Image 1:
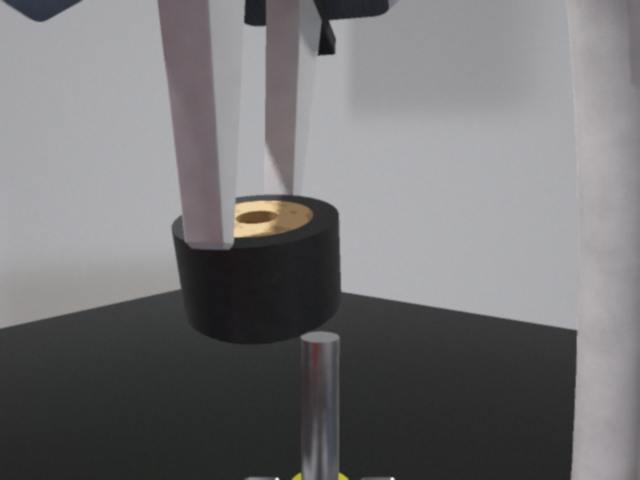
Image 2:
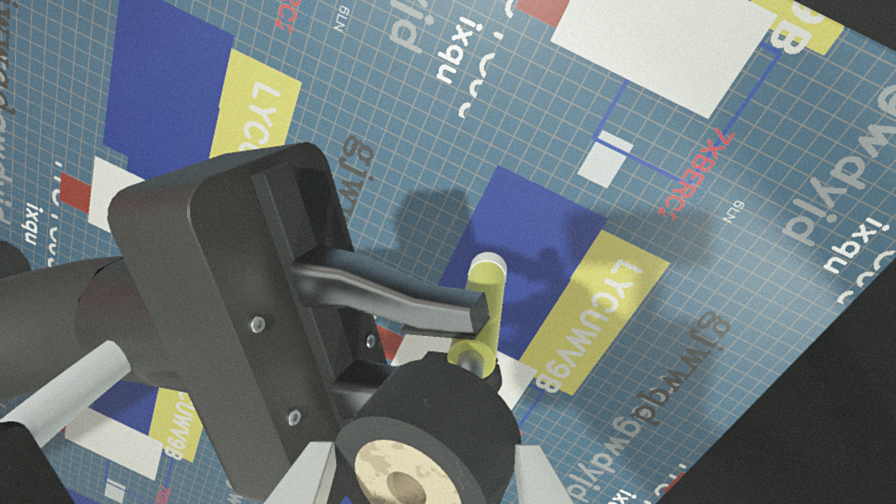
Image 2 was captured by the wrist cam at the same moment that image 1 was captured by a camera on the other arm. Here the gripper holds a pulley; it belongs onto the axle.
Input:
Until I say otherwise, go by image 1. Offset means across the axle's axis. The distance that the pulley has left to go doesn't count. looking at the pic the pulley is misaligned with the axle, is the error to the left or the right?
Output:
to the left
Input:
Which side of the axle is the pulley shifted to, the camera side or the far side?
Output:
The far side, 2.5 mm.
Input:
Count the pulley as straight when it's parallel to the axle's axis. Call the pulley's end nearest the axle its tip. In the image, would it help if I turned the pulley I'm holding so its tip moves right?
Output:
No
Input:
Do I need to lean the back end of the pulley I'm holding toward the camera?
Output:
No.
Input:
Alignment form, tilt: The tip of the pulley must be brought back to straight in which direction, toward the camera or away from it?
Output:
The tip must be brought back 15.8° toward the camera.
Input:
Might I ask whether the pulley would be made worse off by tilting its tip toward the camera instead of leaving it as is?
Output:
No
